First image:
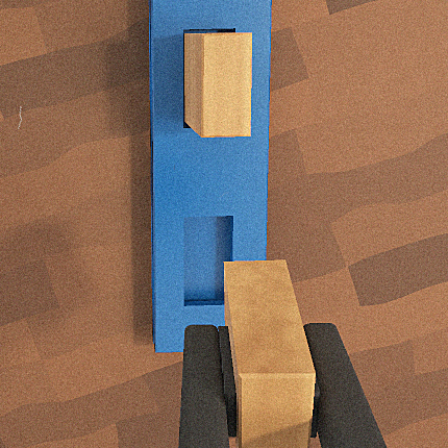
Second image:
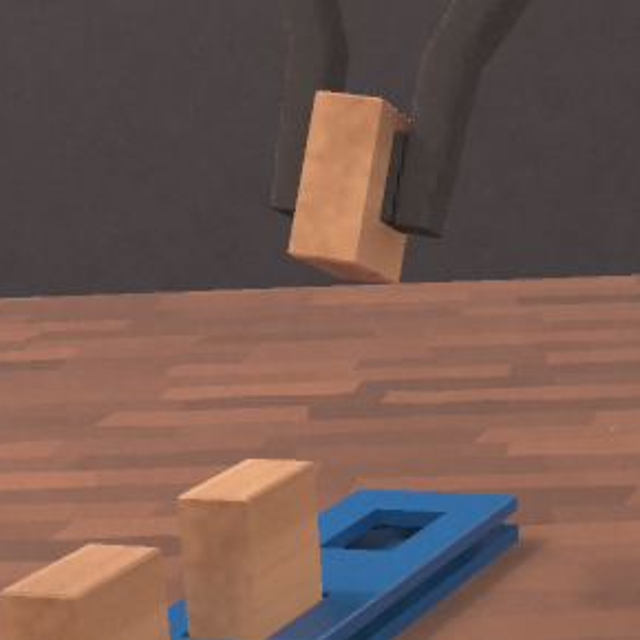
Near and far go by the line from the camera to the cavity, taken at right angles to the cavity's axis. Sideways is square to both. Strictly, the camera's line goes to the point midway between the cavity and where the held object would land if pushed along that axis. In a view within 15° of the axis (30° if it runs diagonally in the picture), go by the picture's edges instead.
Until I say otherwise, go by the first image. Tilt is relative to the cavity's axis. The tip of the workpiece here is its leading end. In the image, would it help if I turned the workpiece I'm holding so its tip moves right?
No
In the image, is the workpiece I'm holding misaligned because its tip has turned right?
Yes
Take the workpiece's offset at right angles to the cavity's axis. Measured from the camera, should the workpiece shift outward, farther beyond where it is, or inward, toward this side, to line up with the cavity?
Outward
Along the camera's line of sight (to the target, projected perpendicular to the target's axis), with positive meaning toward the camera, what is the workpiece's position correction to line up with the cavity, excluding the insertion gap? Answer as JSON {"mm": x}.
{"mm": -7.6}
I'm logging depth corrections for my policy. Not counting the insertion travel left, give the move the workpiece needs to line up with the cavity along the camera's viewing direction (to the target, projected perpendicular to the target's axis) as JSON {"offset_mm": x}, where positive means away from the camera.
{"offset_mm": 7.6}
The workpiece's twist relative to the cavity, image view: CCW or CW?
CCW
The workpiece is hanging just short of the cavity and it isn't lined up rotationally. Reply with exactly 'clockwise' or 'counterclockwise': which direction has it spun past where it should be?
counterclockwise
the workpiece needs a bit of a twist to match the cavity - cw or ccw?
cw
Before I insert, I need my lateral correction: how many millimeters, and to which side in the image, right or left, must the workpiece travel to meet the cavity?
4.4 mm, left
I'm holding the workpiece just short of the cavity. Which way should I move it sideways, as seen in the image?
Left.
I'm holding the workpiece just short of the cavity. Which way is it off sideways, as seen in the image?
Right.
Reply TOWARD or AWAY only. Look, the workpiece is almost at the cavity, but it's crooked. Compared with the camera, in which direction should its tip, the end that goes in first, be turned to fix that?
AWAY
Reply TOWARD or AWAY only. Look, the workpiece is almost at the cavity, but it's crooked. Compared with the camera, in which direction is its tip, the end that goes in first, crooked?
TOWARD
